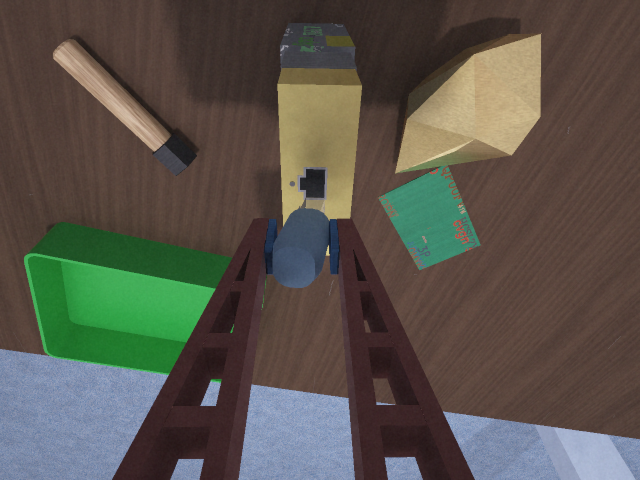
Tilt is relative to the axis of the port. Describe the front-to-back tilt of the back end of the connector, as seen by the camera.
Leaning toward the camera
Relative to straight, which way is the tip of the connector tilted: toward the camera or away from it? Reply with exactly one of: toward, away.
away
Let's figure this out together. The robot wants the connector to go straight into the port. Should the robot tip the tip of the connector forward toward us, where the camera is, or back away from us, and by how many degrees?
Forward toward us, 12 degrees.
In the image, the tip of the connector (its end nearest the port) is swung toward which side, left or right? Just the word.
right
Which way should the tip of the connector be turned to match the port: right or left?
Left
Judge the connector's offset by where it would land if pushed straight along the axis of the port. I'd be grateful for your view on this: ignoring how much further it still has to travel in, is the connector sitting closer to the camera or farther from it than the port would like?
farther
